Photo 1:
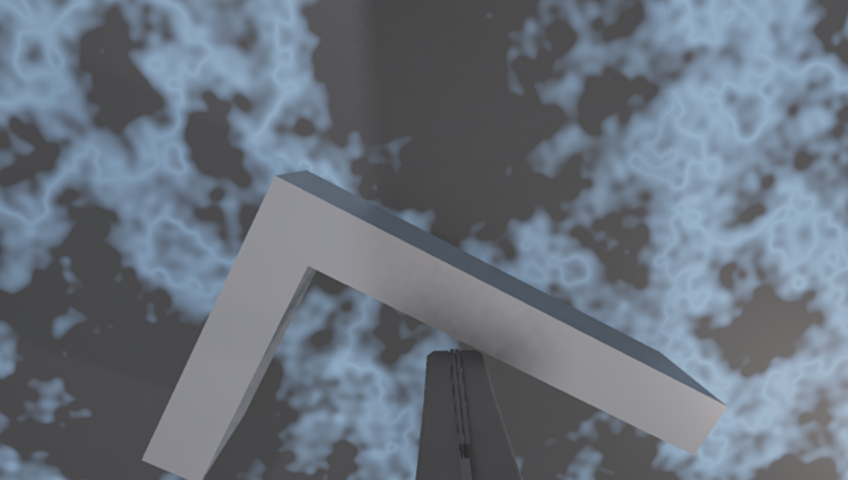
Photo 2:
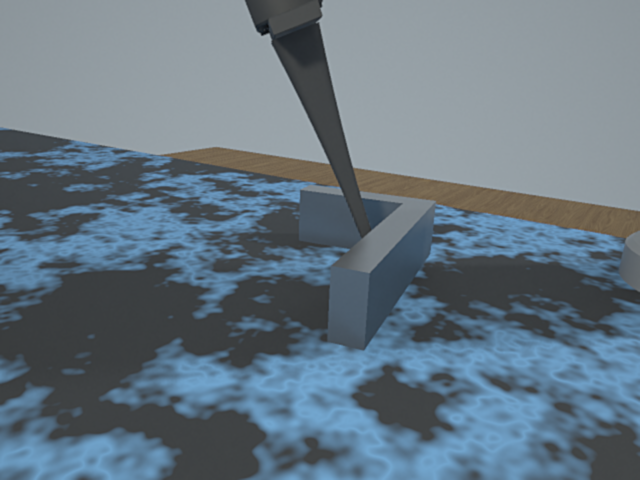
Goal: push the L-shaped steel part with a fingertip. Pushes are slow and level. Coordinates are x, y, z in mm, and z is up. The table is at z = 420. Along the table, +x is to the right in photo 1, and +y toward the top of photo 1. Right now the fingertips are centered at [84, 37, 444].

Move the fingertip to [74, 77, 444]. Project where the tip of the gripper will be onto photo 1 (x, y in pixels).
[412, 199]

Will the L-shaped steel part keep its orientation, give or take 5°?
No.
